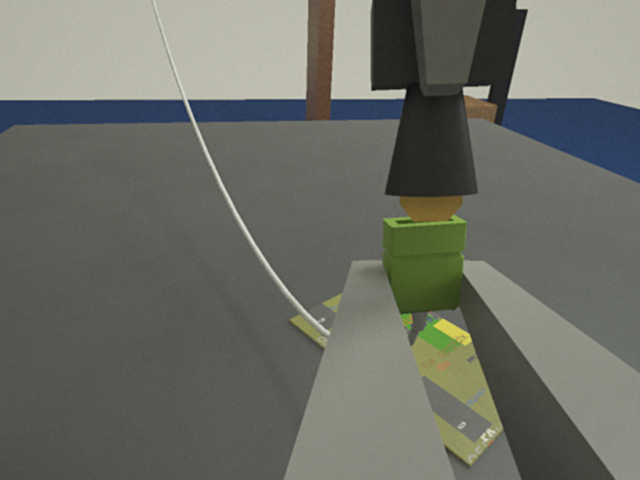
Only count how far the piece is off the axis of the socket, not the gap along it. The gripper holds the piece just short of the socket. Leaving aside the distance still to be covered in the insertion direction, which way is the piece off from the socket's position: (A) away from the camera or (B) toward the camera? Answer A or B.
B

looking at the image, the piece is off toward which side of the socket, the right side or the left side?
the right side

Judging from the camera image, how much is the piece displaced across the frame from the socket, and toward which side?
1.3 mm toward the right

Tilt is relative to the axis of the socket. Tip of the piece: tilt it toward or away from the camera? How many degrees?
Away, 3°

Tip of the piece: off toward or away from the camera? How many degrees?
Toward, 3°

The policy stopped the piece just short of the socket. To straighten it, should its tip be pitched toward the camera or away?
Its tip should be pitched away from the camera.
